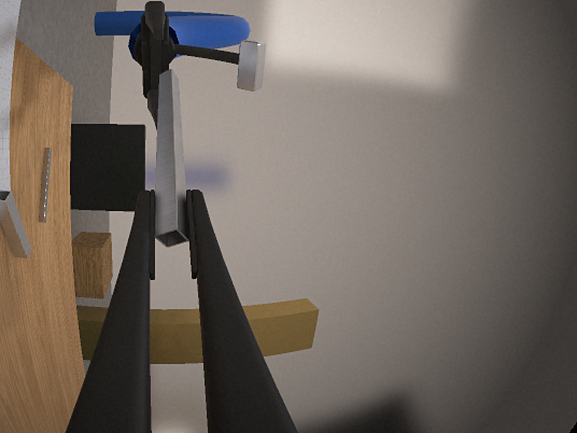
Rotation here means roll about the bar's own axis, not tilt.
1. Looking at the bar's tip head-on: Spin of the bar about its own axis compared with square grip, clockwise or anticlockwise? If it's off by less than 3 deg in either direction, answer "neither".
Clockwise

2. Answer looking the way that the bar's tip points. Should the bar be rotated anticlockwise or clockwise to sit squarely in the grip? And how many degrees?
Clockwise, 30 deg

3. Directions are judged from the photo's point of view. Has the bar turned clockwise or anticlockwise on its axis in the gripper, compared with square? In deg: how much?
Anticlockwise, 30 deg
